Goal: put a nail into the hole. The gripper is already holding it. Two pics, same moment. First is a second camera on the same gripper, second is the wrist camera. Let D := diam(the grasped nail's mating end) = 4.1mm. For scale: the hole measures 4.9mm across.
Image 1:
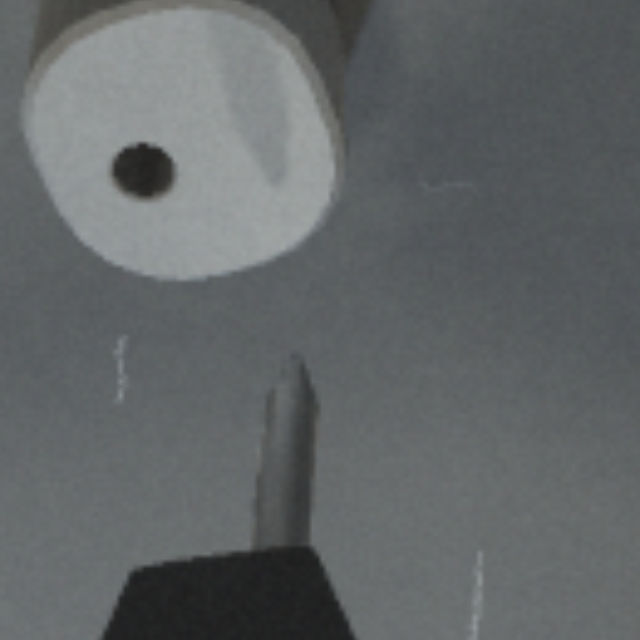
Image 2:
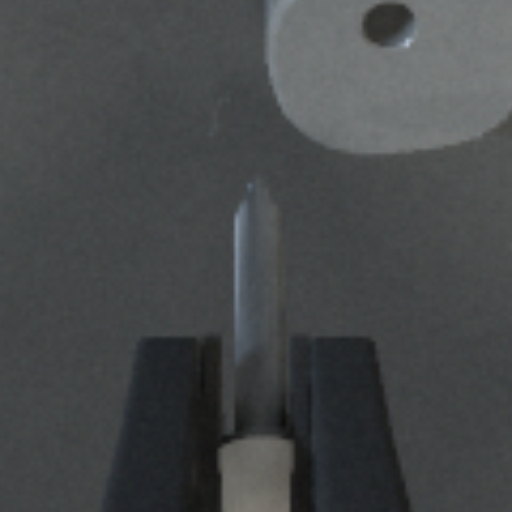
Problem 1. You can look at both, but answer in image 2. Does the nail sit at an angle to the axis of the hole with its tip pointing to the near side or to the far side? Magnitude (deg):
Far side, 3°
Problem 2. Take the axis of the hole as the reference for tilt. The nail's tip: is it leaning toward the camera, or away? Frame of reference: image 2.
away
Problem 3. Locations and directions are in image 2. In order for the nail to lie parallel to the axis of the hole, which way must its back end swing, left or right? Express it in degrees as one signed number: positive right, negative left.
0
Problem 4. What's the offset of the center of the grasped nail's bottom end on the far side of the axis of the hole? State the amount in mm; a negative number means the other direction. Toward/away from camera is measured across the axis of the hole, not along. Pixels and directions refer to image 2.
9.1
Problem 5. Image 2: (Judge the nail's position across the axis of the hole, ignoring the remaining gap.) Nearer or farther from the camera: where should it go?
nearer
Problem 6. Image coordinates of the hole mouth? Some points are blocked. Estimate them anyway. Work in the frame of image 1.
(143, 172)
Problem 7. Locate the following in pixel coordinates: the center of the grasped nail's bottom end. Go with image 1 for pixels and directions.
(296, 354)
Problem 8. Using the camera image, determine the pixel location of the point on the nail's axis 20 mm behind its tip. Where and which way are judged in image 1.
(280, 534)
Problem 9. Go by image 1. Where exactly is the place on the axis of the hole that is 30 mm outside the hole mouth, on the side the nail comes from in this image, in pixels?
(117, 425)
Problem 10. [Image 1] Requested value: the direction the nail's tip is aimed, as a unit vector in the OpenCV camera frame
[0.07, -0.68, 0.73]
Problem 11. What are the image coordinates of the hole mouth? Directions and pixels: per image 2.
(389, 26)
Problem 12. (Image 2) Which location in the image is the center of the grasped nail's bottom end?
(257, 178)
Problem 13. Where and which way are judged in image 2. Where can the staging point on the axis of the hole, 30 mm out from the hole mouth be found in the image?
(412, 240)
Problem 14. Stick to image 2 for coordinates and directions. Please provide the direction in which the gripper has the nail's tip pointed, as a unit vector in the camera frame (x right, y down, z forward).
[-0.01, -0.62, 0.79]
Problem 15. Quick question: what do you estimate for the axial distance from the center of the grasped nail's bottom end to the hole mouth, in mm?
9.7 mm
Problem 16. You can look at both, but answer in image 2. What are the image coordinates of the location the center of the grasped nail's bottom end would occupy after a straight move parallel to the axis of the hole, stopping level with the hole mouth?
(257, 114)
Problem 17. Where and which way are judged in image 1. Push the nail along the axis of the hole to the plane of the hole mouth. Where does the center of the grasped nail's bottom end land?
(296, 278)
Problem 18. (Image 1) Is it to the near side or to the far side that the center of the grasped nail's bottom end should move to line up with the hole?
Near side
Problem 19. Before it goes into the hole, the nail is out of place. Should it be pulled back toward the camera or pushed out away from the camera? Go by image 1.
Pulled back
